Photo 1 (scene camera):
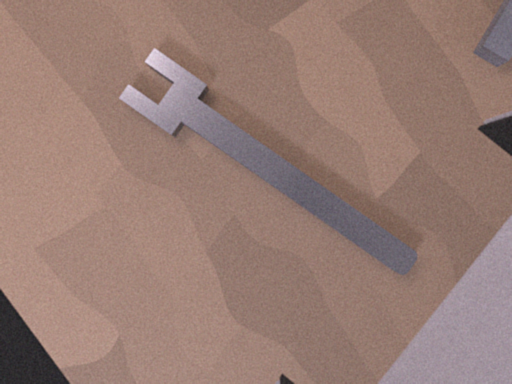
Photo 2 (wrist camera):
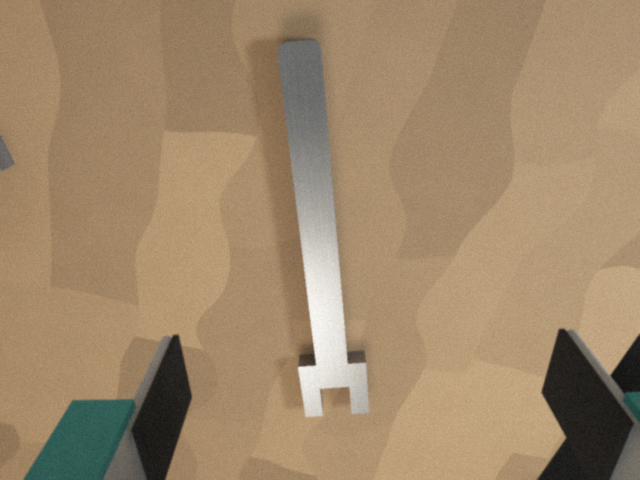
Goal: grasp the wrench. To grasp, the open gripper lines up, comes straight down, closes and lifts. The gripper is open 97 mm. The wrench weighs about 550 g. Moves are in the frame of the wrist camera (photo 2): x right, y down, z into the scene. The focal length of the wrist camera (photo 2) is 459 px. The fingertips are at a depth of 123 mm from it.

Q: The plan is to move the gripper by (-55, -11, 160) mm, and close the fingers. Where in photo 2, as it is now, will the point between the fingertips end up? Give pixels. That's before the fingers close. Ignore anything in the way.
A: (250, 275)

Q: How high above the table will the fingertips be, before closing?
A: 5 mm

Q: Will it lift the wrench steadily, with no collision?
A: No.
